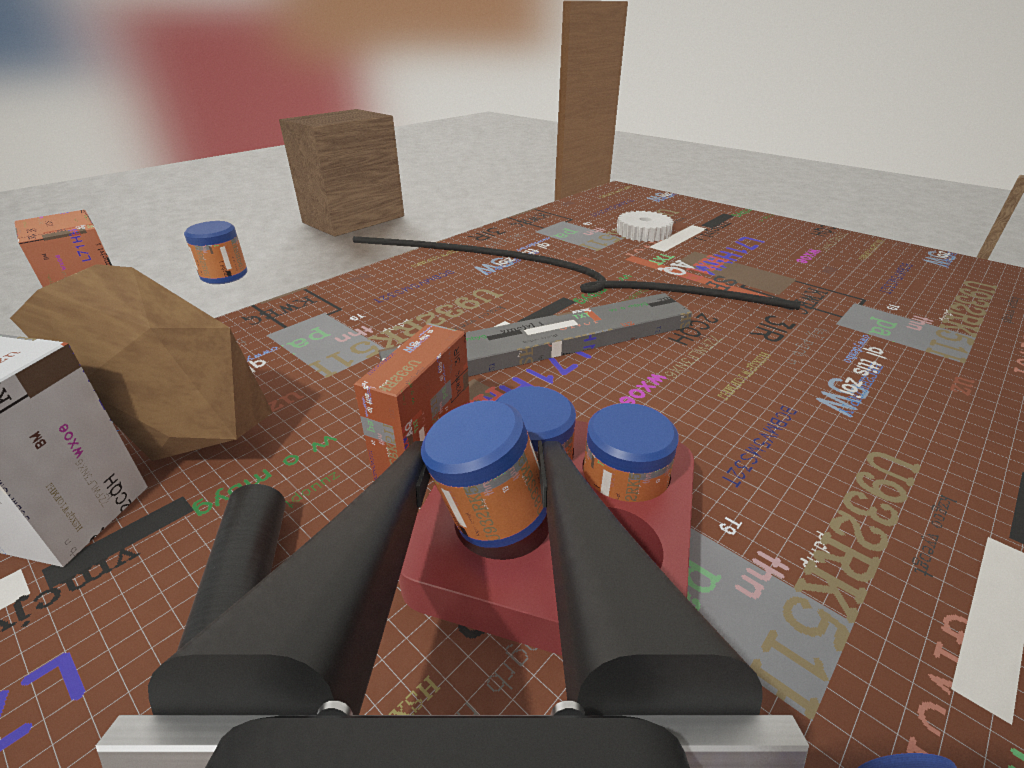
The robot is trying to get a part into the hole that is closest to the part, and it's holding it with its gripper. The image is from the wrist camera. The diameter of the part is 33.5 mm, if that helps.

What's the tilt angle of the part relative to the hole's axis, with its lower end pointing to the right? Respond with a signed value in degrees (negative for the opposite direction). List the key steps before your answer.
Lower end at (504, 511)
30 mm back along its center line: (477, 448)
If it were straight, that would be at (503, 446)
The difference has a component of 26.4 px to the left
At about 3.15 px/mm, that's 26.4 / 3.15 = 8.4 mm
Its upper end leans asin(8.4 / 30) = 16° that way, so its lower end points to the right
=> 16

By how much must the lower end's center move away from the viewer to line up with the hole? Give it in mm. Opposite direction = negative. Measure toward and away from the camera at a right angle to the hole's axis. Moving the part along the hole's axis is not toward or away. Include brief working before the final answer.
Lower end at (504, 511), hole at (502, 519)
Gap along the axis ≈ 5.9 mm
Pushed straight in, it lands at (504, 522)
Its miss has a component of 3.8 px toward the viewer
Scale that way ≈ 2.2 px/mm
Offset = 3.8 / 2.2 = 1.7 mm
=> 1.7

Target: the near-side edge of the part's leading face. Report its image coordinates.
(504, 545)

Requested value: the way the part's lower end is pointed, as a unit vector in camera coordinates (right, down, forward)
[0.28, 0.79, 0.54]

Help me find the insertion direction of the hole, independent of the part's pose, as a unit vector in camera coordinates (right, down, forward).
[0.00, 0.82, 0.57]
